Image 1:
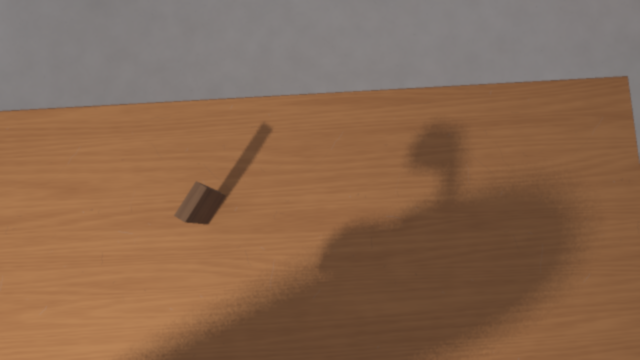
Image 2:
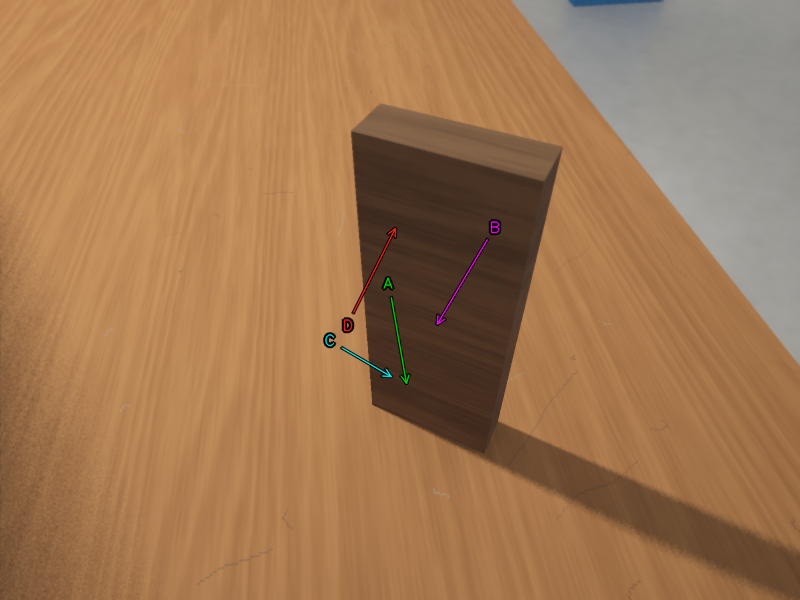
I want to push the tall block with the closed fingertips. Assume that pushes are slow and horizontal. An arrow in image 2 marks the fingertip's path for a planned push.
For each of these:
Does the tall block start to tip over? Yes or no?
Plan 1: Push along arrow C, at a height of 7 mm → No
